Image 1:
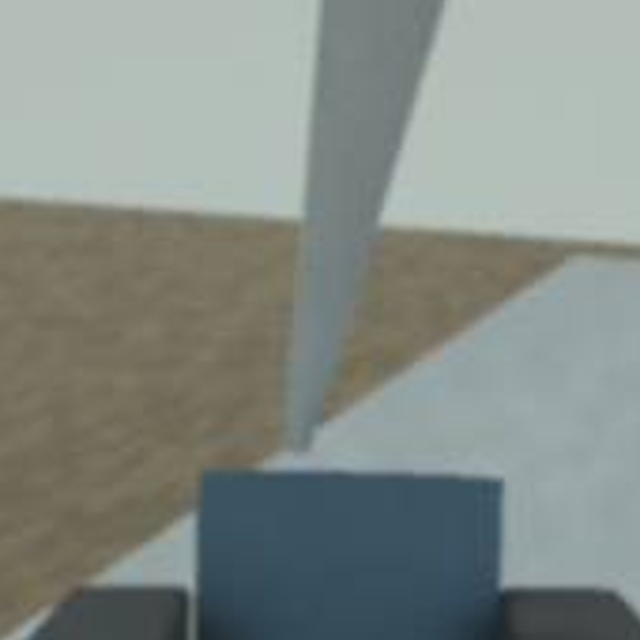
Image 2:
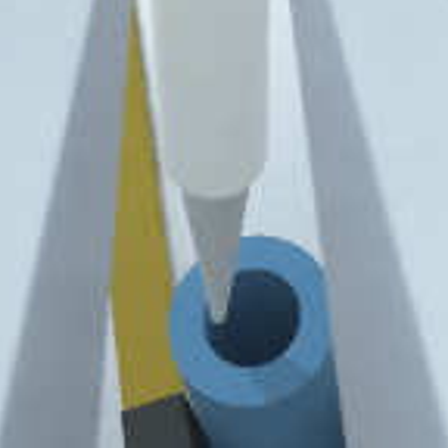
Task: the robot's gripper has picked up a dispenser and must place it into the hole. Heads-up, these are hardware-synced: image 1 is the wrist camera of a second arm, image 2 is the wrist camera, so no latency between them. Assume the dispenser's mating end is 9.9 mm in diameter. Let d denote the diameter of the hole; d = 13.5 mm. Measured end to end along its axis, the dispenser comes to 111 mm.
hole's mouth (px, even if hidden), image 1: (350, 476)
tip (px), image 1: (295, 452)
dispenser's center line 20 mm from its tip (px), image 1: (345, 188)
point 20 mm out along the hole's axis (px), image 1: (357, 208)
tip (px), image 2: (218, 315)
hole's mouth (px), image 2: (251, 316)
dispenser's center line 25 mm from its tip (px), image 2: (215, 210)
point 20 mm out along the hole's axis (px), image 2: (225, 237)
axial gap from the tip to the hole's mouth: 2 mm
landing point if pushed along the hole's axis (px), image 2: (220, 322)
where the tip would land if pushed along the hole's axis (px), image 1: (294, 475)
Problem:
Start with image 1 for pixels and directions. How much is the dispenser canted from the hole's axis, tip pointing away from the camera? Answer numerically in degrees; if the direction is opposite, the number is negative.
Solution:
1
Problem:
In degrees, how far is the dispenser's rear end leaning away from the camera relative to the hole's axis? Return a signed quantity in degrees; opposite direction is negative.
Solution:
-1
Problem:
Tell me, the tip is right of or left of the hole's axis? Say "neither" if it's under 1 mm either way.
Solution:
left
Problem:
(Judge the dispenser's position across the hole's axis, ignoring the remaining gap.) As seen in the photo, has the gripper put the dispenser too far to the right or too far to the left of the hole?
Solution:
It has put it too far to the left.
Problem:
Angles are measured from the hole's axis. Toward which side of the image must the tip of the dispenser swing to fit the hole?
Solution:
Right
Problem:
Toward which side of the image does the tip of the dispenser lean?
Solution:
Left
